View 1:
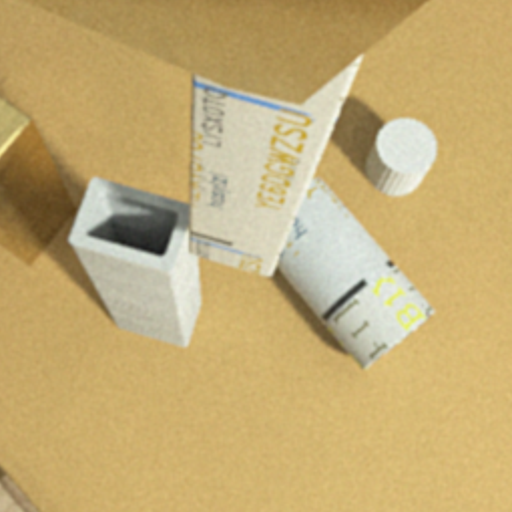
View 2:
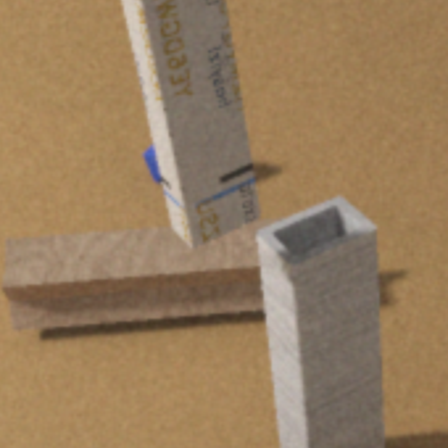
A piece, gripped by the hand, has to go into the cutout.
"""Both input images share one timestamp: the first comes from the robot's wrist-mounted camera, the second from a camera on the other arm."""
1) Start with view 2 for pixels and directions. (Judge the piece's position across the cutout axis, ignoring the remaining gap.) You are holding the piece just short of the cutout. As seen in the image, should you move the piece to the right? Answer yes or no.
Yes
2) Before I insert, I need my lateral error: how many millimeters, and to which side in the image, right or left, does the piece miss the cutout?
20 mm, left
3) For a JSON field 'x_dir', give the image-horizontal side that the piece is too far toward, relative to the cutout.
left
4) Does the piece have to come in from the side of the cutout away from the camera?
No
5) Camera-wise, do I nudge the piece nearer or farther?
farther
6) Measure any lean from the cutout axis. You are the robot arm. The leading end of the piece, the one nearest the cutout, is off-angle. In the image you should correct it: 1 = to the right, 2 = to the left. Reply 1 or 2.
2
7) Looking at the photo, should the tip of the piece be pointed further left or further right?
It should be pointed further left.
